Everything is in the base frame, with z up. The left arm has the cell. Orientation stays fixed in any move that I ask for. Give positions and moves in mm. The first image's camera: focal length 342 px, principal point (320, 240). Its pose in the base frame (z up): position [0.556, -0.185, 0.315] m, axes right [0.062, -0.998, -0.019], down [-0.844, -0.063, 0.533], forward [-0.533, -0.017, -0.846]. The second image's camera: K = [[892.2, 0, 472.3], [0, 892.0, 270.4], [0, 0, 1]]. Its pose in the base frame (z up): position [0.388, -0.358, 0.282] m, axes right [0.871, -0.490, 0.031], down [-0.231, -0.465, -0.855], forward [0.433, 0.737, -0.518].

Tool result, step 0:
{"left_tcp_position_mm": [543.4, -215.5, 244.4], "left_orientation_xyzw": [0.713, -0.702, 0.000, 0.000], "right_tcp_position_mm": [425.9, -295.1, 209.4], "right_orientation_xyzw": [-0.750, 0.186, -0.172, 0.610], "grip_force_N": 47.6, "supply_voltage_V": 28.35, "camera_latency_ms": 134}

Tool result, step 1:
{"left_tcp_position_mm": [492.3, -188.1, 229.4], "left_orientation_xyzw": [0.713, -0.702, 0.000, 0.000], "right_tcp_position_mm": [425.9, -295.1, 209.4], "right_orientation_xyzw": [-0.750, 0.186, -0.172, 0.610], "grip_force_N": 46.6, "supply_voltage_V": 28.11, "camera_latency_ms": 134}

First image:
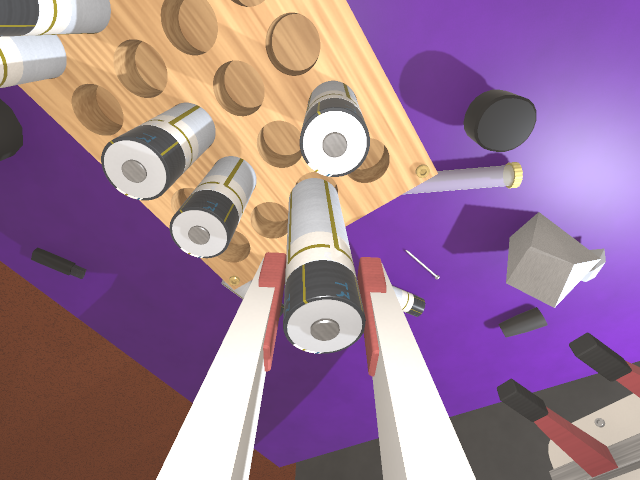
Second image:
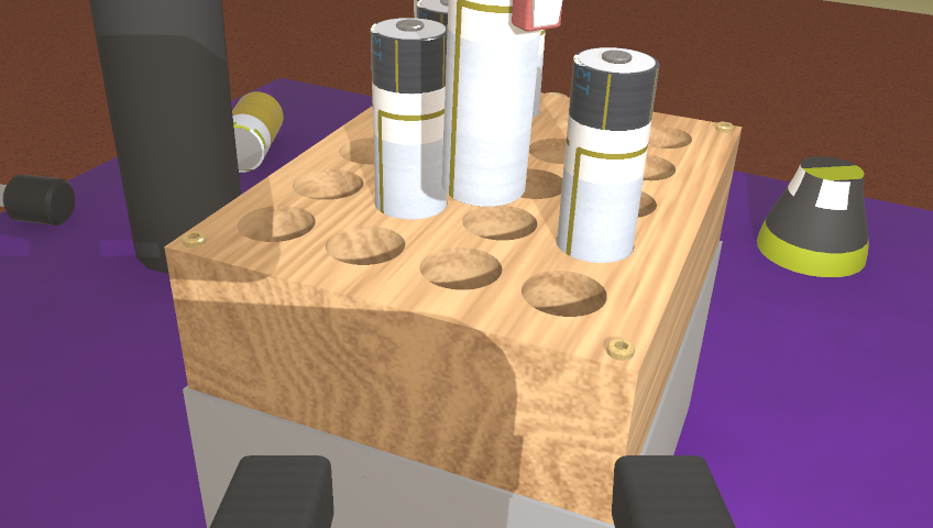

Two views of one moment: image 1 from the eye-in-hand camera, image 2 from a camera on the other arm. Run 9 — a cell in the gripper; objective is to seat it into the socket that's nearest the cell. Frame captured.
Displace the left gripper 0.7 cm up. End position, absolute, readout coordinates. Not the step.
[492.3, -188.1, 236.4]
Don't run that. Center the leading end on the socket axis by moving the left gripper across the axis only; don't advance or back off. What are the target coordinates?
[486.1, -188.8, 229.4]
